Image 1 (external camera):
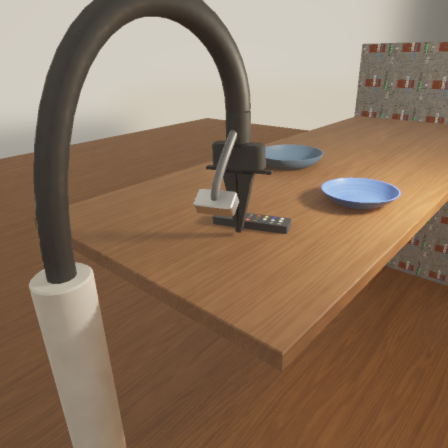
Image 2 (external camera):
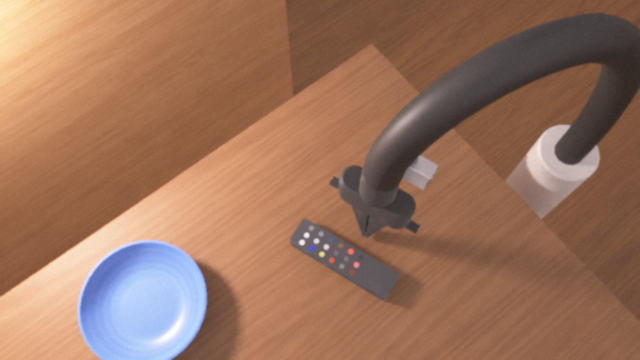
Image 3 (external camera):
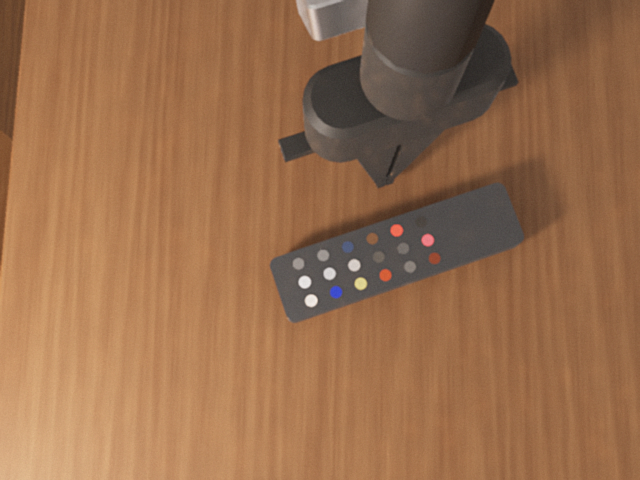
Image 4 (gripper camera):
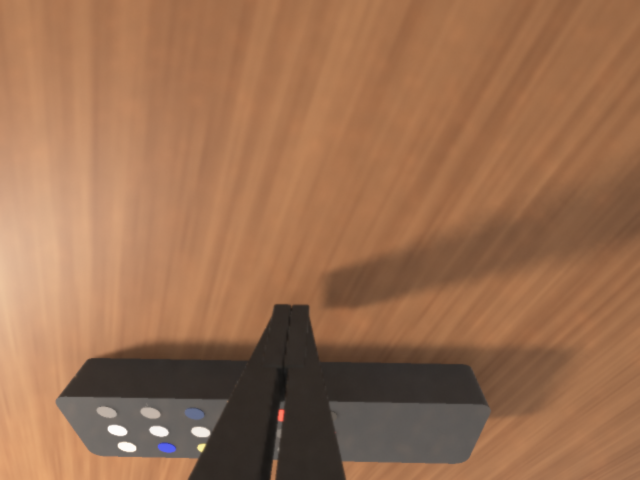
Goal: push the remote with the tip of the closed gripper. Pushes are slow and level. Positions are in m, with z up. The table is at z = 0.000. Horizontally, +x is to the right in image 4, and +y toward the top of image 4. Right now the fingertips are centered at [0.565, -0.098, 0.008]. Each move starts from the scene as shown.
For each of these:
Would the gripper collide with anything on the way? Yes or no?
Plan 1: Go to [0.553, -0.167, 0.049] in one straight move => No
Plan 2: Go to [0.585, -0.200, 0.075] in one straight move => No
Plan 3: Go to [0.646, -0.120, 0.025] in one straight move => No
